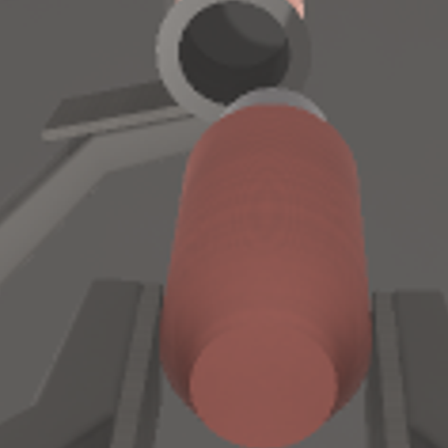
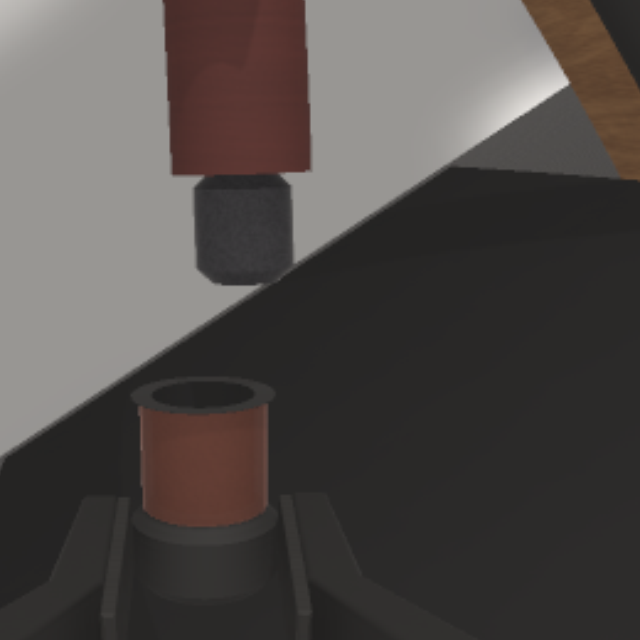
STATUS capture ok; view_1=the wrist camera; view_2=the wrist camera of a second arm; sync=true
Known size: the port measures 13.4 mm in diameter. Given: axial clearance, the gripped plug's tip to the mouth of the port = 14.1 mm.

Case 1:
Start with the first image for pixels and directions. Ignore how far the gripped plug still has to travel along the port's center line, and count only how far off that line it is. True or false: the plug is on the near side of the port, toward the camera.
False

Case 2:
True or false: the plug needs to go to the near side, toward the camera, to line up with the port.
True

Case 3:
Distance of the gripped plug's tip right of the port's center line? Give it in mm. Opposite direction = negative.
5.4

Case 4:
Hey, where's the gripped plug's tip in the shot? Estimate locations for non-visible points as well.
[273, 135]

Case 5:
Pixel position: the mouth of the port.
[234, 53]

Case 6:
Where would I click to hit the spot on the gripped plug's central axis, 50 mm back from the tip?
[264, 357]

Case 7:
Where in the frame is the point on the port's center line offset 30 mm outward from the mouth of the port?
[220, 151]

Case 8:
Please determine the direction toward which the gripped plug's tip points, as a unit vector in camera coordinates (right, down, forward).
[0.09, -0.33, 0.94]

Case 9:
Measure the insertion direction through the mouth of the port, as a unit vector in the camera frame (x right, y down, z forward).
[0.10, -0.35, 0.93]

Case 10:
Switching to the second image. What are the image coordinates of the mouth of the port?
[203, 394]

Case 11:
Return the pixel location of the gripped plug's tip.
[245, 280]

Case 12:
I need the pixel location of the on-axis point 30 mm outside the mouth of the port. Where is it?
[197, 159]

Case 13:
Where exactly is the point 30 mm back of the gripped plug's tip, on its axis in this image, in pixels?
[236, 47]

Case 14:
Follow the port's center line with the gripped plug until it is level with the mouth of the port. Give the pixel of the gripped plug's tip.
[246, 386]

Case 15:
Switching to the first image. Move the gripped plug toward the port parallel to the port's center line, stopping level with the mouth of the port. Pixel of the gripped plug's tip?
[275, 91]

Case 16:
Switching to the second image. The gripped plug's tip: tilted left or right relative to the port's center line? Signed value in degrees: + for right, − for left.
0.7

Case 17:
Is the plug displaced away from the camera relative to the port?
Yes

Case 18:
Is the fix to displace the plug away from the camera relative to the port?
No
